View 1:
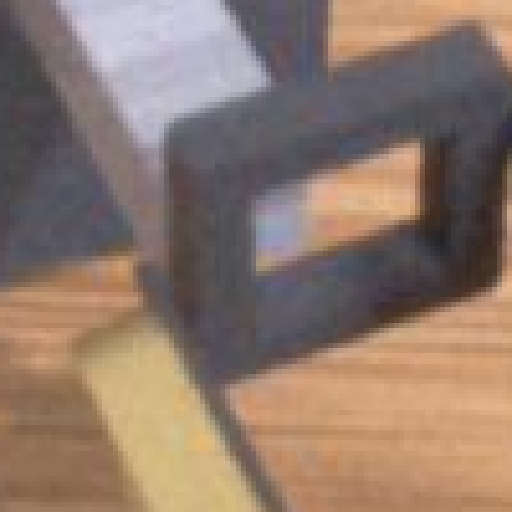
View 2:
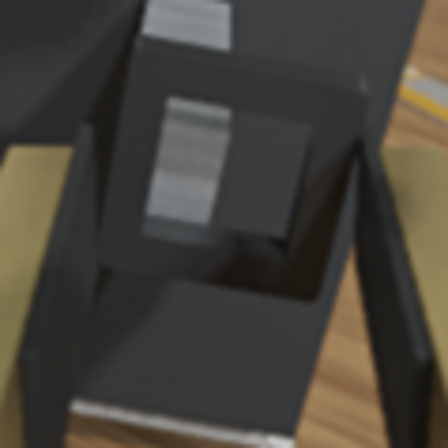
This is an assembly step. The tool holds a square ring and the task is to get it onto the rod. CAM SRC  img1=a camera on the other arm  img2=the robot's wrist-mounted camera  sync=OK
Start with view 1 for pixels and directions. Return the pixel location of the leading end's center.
(322, 180)
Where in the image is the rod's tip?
(236, 220)
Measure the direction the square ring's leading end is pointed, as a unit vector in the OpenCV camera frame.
[-0.40, -0.65, 0.64]
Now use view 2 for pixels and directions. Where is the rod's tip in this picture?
(168, 171)
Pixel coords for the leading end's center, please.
(229, 161)
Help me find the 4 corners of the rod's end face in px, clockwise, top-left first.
(127, 113), (229, 135), (206, 227), (108, 206)
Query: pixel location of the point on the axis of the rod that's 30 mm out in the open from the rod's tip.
(151, 344)
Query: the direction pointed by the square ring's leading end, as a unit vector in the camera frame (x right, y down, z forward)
[0.00, -0.43, 0.90]
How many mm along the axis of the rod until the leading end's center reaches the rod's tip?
1.2 mm
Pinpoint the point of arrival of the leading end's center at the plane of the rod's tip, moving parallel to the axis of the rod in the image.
(229, 156)
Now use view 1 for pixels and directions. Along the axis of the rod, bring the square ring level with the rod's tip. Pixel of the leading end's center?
(313, 165)
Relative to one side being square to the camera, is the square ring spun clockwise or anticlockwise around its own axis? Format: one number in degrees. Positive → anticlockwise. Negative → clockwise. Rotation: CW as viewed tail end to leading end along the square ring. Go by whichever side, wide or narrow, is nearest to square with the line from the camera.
-20
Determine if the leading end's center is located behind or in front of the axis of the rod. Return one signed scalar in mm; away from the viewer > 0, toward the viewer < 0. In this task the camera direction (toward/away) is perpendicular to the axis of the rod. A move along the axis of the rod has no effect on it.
-0.7
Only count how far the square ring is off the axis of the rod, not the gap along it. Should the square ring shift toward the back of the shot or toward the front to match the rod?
Toward the back
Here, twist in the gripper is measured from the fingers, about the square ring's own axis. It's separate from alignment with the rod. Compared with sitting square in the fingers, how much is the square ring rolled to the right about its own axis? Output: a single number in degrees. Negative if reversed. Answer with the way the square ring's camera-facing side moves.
11
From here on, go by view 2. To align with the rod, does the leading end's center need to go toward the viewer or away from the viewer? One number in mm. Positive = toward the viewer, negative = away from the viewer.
-1.7
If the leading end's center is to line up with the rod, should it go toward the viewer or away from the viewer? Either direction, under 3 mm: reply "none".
none
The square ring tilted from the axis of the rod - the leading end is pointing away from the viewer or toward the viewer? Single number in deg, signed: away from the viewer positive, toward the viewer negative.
0
